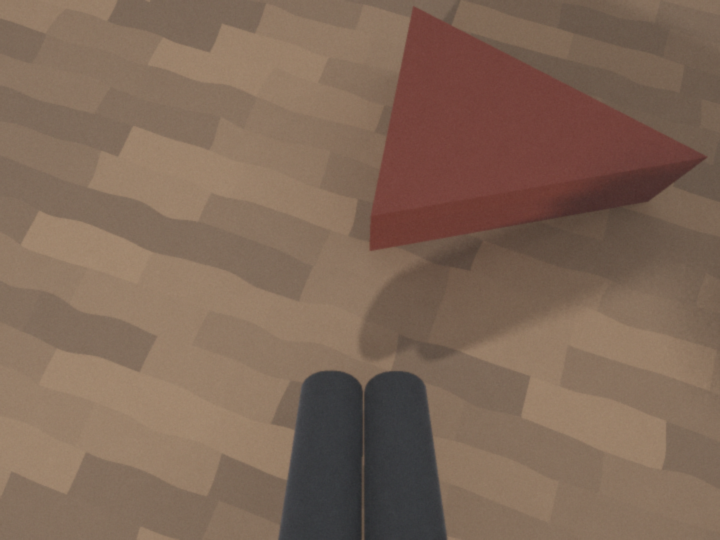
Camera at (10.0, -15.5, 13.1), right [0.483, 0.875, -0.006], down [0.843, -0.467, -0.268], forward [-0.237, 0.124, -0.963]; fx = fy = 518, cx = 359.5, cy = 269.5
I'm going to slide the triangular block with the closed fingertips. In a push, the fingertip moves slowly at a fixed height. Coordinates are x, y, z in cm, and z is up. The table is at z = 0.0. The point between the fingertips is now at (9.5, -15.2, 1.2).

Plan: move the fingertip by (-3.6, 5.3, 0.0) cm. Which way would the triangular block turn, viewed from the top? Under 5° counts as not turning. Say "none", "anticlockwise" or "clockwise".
clockwise

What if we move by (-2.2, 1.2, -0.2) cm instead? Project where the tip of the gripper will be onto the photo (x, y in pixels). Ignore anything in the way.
(363, 282)
